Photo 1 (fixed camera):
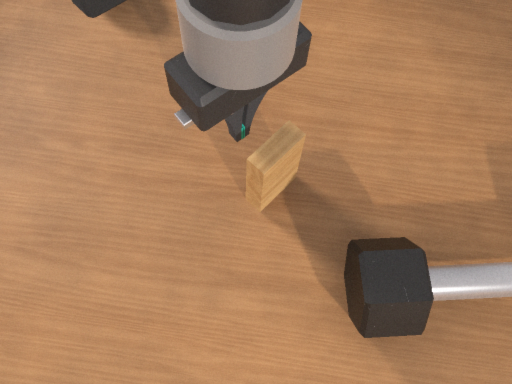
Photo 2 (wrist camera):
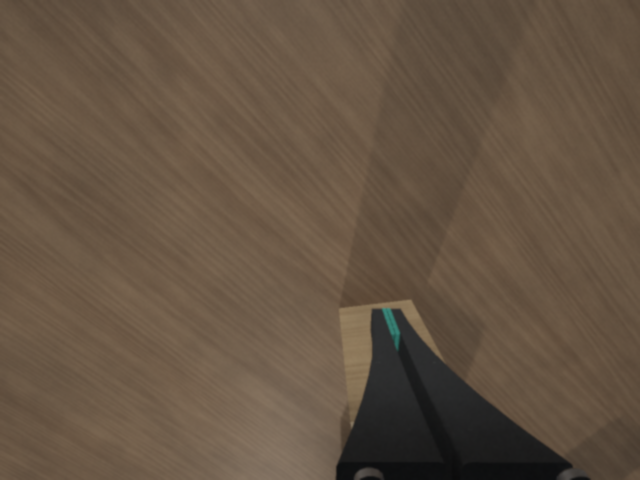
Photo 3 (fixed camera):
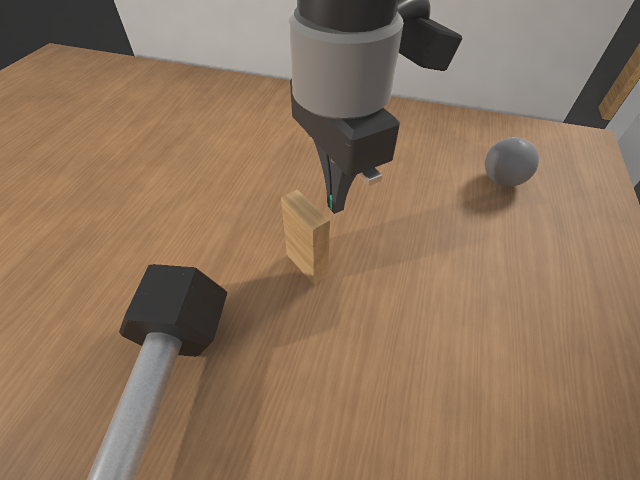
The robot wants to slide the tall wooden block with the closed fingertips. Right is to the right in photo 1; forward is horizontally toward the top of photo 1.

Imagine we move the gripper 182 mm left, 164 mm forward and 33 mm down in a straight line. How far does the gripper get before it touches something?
All the way
